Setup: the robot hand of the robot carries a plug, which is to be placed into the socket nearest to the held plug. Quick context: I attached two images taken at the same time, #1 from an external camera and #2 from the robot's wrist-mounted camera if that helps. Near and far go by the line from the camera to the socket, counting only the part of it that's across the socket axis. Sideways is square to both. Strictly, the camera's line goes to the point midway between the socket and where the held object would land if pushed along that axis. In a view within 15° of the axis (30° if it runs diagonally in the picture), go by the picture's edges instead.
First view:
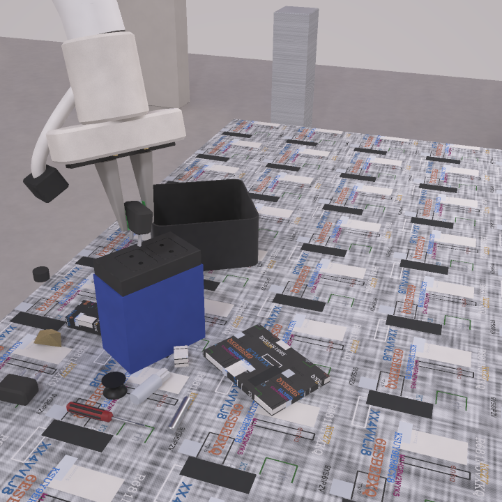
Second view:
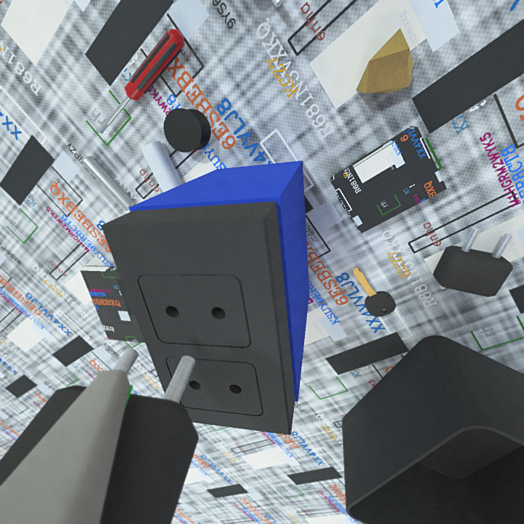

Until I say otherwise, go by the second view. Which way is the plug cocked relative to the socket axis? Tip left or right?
left
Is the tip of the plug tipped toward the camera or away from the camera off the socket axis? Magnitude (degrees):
toward, 8°
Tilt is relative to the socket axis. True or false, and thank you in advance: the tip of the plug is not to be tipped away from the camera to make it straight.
False
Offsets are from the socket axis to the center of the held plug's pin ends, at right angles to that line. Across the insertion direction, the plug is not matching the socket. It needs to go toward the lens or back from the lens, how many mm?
Toward the lens, 1 mm.
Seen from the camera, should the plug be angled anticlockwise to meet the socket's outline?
Yes
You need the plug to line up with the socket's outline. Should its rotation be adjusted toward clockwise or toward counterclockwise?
It should be adjusted toward counterclockwise.
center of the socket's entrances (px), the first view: (136, 259)
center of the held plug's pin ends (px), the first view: (135, 242)
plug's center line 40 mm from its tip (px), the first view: (137, 207)
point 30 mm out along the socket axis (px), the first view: (133, 235)
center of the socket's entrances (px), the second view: (194, 312)
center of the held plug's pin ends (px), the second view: (160, 355)
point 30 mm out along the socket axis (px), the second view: (150, 375)
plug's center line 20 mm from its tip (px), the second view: (123, 422)
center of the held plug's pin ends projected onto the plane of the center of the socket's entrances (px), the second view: (191, 312)
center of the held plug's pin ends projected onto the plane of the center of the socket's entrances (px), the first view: (136, 260)
